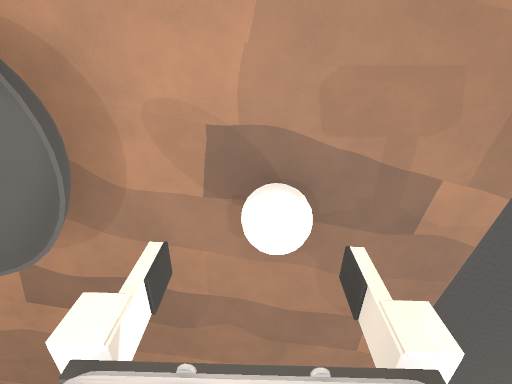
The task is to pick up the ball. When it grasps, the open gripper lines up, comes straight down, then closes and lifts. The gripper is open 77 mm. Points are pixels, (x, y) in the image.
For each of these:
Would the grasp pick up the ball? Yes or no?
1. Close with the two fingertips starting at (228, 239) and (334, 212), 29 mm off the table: Yes
